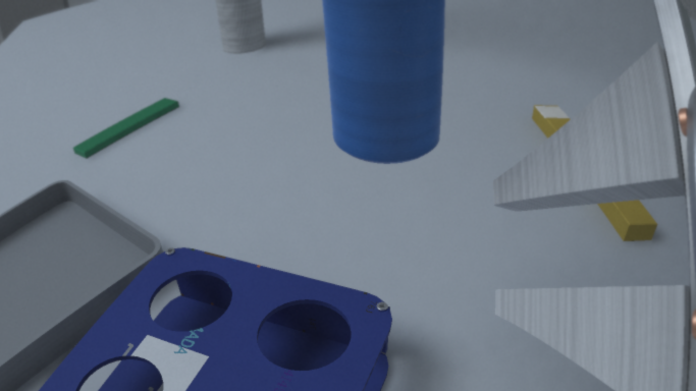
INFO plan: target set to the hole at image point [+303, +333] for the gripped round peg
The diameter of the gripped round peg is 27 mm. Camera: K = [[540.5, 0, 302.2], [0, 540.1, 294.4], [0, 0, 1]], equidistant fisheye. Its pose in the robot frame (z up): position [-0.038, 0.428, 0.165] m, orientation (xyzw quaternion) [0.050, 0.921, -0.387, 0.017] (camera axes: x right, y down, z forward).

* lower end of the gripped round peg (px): (386, 138)
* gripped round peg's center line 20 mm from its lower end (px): (385, 65)
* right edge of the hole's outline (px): (351, 331)
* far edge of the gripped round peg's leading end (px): (382, 116)
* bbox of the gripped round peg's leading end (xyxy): [338, 116, 434, 163]
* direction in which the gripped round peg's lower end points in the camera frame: [0.09, 0.69, 0.72]
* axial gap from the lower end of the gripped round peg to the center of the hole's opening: 71 mm
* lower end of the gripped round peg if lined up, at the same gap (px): (284, 145)
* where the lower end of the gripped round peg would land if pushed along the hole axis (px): (380, 326)
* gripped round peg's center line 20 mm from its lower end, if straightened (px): (387, 64)
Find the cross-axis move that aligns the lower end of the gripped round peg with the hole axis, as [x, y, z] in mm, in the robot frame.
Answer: [25.9, -0.6, 0.0]
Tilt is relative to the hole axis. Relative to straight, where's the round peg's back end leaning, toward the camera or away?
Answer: It's leaning toward the camera.
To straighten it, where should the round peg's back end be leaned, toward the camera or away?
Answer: It should be leaned away from the camera.
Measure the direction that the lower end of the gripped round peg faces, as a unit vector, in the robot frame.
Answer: [-0.03, -0.03, -1.00]
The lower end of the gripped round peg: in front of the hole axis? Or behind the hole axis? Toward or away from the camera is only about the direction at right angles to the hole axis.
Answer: behind
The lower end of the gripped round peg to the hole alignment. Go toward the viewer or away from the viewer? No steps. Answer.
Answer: toward
